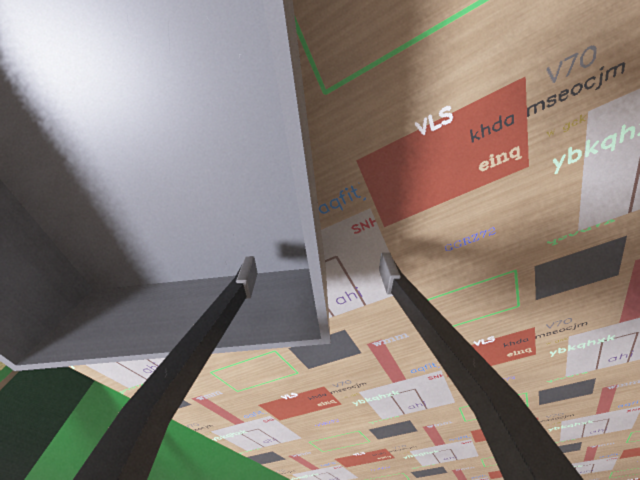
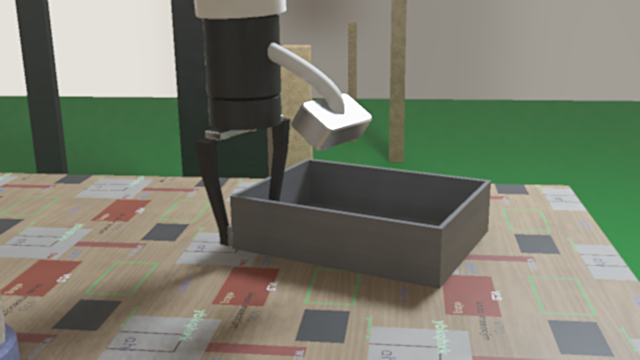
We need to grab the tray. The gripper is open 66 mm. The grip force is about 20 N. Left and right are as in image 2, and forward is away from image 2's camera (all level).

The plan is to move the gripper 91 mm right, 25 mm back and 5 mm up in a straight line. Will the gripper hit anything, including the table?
No.
